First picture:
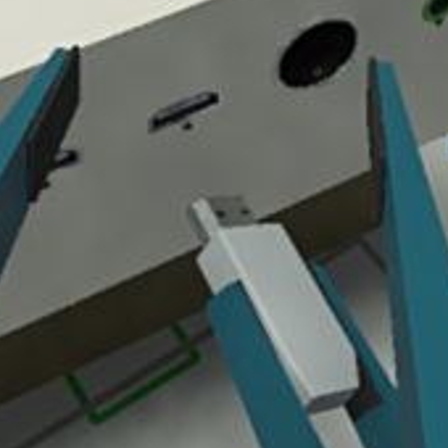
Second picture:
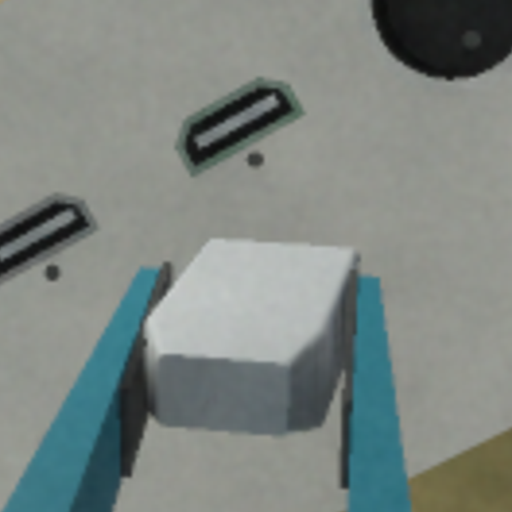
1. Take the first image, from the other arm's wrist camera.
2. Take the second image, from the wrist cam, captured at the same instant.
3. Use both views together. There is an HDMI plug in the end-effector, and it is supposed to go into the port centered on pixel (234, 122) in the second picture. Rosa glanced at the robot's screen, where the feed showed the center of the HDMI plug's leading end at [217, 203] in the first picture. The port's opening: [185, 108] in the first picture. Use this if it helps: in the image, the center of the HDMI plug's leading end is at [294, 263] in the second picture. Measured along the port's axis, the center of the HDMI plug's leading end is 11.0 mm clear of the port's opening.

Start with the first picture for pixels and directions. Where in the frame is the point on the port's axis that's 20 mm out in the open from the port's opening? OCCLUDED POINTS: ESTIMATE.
[232, 184]
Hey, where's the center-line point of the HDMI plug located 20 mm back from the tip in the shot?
[265, 289]
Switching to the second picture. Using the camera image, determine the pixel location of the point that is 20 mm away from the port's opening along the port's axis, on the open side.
[193, 139]
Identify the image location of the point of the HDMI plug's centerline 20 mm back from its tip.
[265, 315]
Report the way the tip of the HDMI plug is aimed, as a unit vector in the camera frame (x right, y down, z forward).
[0.17, -0.14, 0.98]
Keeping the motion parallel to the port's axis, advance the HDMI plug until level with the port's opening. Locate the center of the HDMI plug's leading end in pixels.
[311, 246]
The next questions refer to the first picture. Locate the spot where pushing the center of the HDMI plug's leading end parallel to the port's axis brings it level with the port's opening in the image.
[193, 162]
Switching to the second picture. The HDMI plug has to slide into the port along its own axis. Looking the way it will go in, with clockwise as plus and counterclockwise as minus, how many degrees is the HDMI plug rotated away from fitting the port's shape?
+32°
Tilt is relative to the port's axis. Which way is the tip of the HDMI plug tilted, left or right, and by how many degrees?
Left, 3 degrees
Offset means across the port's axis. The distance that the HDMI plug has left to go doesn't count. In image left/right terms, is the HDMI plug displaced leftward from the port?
No
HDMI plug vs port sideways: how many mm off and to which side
9.4 mm, right
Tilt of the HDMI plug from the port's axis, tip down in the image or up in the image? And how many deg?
5 deg up
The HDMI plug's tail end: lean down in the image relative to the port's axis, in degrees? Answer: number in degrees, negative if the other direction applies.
+5
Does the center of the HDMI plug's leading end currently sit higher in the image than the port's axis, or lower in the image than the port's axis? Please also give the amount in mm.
14.7 mm lower
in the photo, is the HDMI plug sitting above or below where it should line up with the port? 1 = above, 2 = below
2
